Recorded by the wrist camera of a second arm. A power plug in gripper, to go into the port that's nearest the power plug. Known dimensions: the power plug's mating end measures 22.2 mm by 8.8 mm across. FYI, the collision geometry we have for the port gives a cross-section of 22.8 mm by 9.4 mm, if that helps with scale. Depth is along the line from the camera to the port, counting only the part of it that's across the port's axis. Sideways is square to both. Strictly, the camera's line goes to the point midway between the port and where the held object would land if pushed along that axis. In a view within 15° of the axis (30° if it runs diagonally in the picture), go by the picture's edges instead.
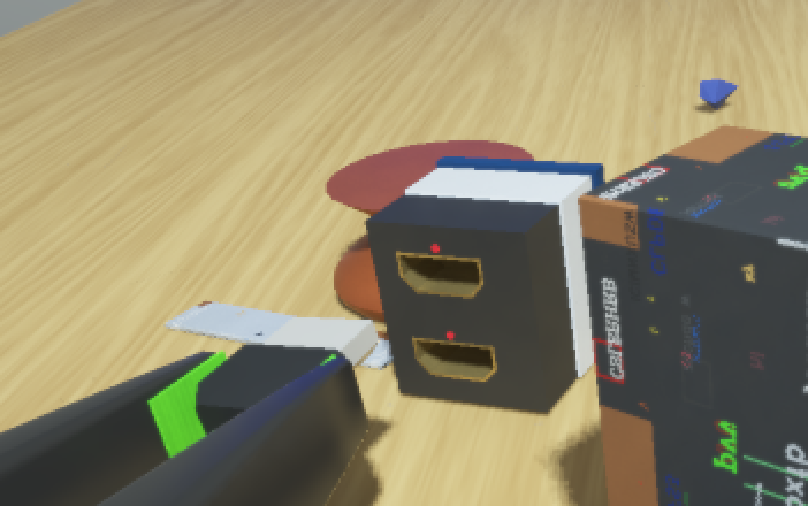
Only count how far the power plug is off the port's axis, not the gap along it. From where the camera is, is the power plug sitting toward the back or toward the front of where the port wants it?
back

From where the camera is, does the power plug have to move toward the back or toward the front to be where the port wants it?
front

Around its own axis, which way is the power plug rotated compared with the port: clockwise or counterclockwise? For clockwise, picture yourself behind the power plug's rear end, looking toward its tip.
Counterclockwise

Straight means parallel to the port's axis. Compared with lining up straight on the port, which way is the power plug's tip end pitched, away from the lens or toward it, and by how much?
Toward the lens, 3.2°

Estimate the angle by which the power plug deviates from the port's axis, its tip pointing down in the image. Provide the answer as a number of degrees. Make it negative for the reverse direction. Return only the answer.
-2.7

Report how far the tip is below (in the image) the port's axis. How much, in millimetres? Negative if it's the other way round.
-4.2

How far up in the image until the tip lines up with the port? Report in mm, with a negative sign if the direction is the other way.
-4.2

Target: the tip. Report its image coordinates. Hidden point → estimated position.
(338,334)

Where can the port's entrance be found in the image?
(440,275)

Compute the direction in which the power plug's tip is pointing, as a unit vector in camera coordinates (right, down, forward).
[0.38, -0.57, 0.73]

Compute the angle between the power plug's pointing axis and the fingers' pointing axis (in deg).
4.6

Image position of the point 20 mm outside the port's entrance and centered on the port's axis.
(400,308)

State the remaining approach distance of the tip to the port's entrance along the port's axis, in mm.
40.3 mm

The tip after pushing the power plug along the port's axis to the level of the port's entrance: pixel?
(426,265)
